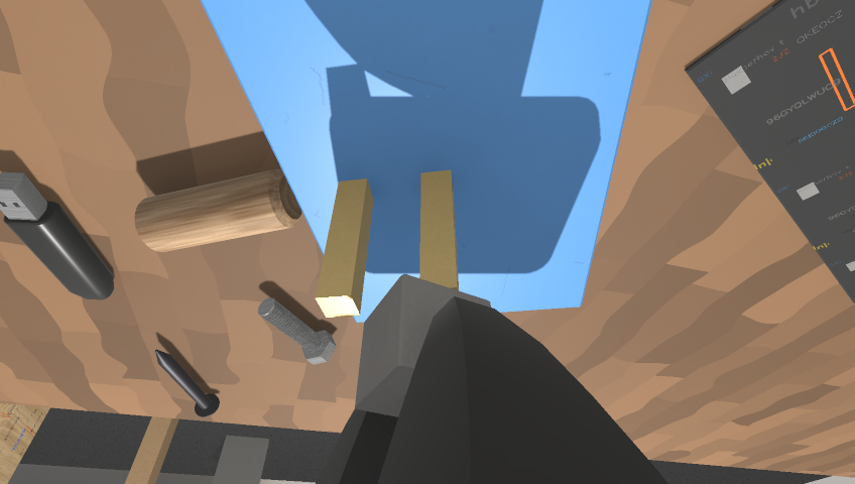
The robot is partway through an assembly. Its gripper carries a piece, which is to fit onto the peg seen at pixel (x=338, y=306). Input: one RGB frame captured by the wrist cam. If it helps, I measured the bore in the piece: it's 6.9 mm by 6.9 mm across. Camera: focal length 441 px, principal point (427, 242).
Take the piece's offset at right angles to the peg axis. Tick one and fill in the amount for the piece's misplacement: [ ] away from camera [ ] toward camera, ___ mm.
Toward camera, 4.7 mm
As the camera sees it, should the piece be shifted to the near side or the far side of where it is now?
the far side
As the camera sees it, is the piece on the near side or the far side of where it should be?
the near side
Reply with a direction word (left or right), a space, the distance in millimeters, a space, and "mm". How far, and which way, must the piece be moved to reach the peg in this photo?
left 15.1 mm
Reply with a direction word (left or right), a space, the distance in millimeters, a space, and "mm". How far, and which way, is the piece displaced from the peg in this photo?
right 15.1 mm
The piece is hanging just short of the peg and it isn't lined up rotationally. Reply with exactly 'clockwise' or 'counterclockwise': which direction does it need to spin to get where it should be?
counterclockwise
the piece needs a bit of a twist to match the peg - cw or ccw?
ccw
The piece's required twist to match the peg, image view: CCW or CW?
CCW
